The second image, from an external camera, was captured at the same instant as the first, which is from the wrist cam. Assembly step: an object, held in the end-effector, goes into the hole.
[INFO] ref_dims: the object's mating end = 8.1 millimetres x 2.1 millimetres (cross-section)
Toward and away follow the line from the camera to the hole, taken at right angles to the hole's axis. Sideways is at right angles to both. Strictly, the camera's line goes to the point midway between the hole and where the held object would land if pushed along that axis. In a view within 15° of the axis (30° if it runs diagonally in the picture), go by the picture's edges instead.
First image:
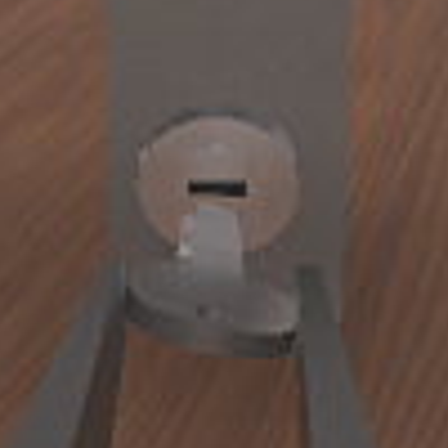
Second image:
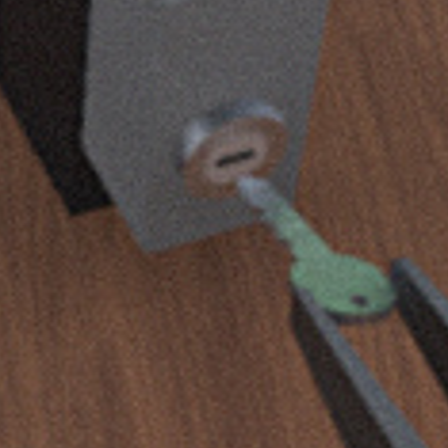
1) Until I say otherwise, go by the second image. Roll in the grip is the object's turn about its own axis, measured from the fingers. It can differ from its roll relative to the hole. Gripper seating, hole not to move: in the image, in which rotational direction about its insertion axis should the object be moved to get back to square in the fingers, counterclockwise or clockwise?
Counterclockwise
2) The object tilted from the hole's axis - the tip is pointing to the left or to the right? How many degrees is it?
Left, 7°
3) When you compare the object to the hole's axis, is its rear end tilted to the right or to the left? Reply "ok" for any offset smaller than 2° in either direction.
Right
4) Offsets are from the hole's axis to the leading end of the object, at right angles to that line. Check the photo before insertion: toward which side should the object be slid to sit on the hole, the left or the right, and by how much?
The right, 1 mm
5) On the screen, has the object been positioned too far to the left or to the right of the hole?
It has been positioned too far to the left.
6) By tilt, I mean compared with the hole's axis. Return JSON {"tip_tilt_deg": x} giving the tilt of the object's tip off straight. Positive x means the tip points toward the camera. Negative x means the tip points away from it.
{"tip_tilt_deg": -9}
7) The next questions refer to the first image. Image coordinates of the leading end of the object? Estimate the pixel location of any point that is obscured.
(207, 209)
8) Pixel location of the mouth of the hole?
(218, 188)
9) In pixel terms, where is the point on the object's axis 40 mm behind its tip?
(210, 309)
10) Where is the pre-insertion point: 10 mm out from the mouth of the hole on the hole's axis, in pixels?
(215, 221)
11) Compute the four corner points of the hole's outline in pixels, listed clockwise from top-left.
(188, 181), (247, 182), (247, 196), (188, 195)
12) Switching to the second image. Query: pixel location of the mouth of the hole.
(235, 158)
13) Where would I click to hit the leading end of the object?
(242, 181)
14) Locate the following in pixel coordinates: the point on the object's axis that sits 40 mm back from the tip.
(342, 291)
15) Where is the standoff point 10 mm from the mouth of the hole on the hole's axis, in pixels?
(256, 192)
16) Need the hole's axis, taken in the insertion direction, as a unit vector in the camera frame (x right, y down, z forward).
[-0.36, -0.77, 0.53]
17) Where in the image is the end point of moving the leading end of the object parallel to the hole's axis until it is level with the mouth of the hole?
(229, 160)
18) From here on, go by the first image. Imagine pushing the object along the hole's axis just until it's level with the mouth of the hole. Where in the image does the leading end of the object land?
(208, 189)
